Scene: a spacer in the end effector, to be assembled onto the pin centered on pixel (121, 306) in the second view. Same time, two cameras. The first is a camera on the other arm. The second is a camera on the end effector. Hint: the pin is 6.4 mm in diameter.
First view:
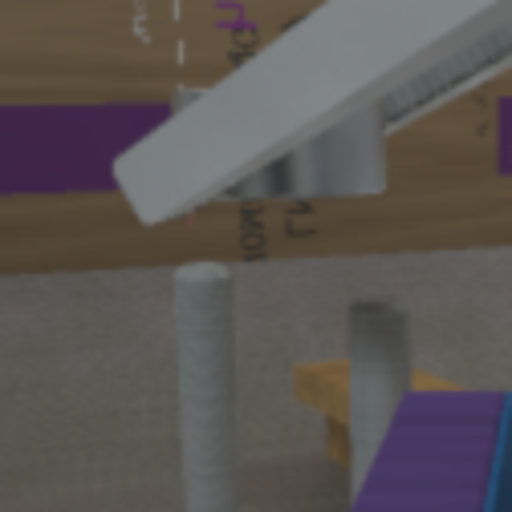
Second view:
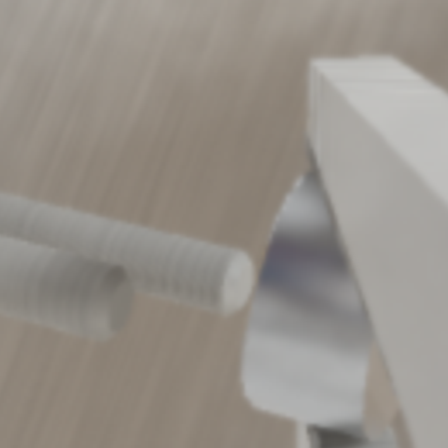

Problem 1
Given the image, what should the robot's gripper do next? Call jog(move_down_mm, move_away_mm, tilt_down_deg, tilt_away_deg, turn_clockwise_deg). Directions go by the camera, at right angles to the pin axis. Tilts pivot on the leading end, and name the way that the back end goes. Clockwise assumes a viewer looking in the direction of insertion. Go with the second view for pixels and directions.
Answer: jog(5.0, -9.5, -1, -3, 0)
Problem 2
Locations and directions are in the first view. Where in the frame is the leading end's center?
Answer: (283, 191)
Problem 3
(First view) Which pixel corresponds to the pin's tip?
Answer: (379, 298)
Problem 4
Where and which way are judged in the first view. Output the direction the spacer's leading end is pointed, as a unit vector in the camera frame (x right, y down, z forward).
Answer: [0.01, 0.98, 0.20]
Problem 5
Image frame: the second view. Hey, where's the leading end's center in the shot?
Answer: (288, 287)
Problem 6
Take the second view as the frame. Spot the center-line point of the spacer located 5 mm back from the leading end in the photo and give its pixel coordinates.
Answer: (345, 302)
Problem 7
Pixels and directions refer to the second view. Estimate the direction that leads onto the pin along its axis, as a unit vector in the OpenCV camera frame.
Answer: [-0.88, -0.24, 0.41]
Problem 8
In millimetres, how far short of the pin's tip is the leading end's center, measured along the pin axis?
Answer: 10.4 mm
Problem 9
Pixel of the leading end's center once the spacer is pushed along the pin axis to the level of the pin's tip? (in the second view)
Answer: (178, 259)
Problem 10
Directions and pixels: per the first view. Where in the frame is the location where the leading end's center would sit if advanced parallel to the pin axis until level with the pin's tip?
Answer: (286, 290)
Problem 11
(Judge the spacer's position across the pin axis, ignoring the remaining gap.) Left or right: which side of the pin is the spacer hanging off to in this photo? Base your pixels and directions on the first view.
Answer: left
